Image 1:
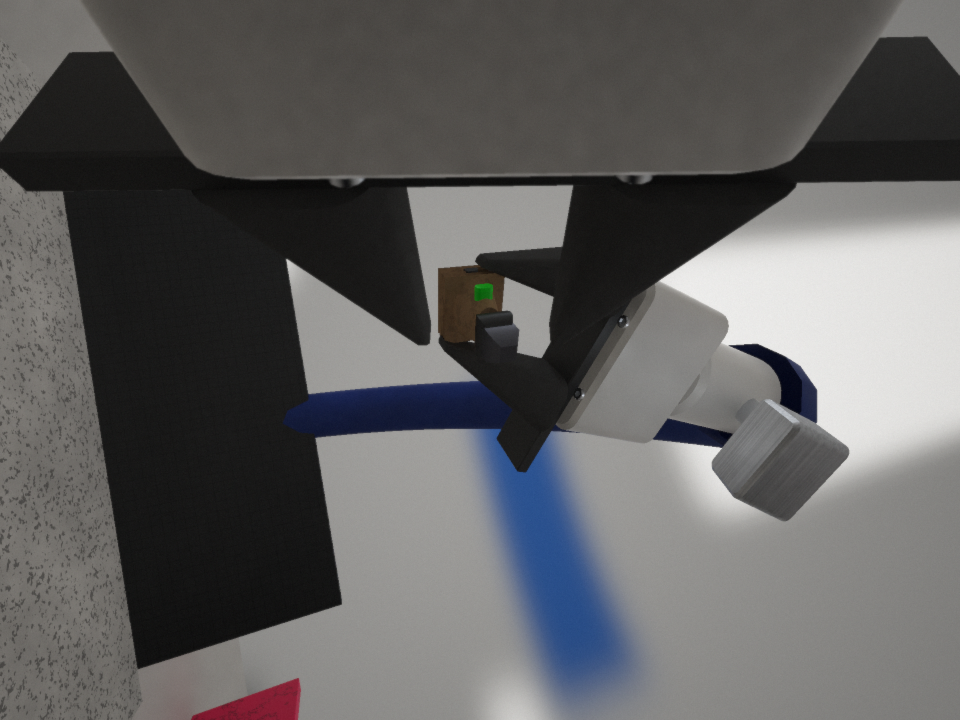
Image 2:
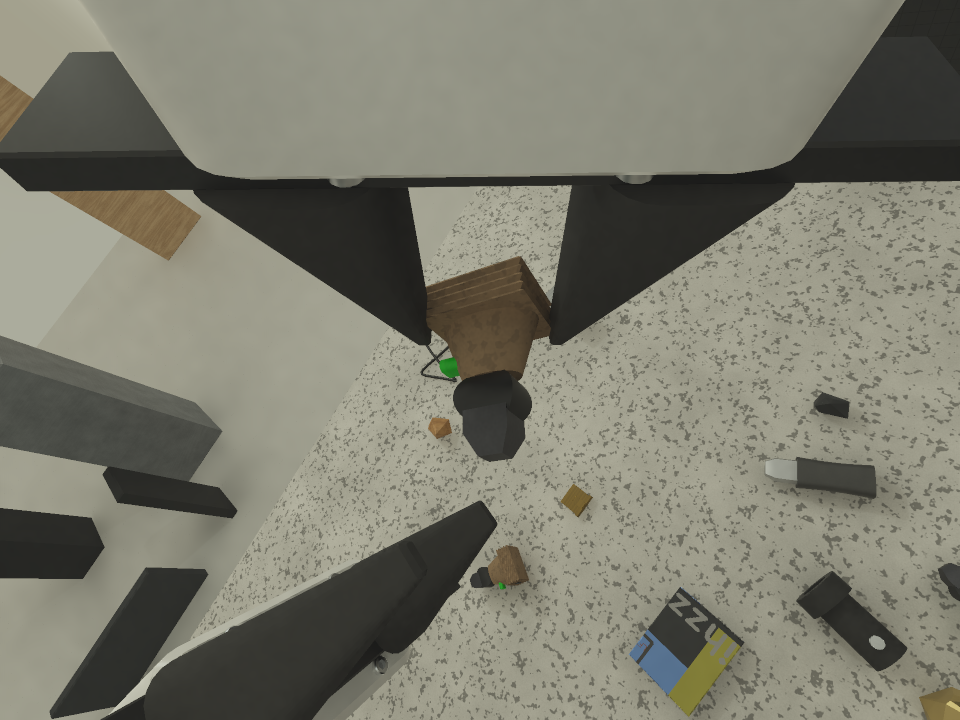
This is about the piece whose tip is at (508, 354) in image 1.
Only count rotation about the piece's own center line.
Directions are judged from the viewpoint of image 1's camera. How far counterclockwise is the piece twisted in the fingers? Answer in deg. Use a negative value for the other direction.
25
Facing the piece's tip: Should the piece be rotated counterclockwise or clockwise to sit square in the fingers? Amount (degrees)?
25 degrees clockwise
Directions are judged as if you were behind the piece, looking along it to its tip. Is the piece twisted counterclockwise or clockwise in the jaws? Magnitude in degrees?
25 degrees clockwise
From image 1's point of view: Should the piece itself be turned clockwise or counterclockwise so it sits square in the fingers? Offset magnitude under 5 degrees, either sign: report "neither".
clockwise
